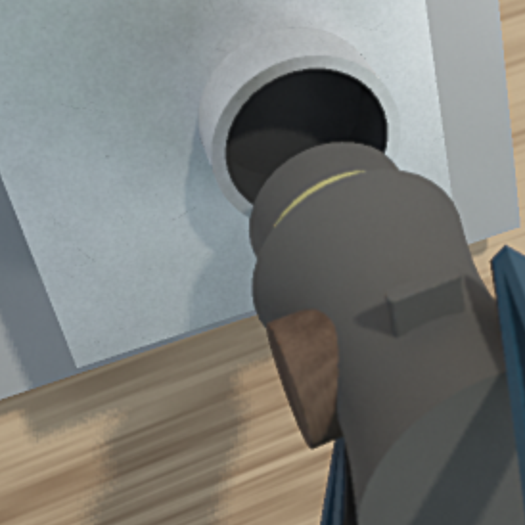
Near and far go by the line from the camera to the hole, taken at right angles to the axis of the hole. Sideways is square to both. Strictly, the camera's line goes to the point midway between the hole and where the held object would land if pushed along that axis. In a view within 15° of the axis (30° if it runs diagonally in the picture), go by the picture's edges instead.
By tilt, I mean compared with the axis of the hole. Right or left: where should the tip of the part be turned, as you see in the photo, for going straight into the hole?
right
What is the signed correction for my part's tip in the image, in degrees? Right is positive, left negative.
2°
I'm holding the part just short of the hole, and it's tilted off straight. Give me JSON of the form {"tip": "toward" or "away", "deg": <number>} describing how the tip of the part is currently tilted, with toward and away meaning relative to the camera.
{"tip": "toward", "deg": 4}
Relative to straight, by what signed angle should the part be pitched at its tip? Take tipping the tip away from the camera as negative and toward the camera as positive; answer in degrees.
-4°
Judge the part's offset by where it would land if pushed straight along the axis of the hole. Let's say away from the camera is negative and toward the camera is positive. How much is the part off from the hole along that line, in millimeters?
-6.3 mm
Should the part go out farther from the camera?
No
